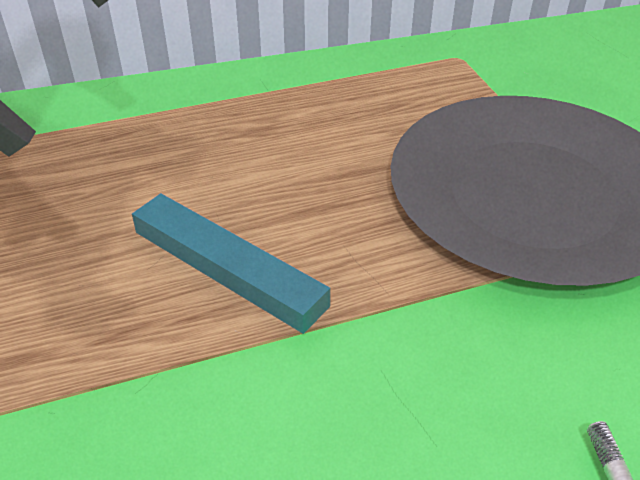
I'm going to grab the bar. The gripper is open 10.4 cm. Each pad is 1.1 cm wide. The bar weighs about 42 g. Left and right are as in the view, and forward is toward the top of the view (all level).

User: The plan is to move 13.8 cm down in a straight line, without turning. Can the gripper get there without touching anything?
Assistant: No.
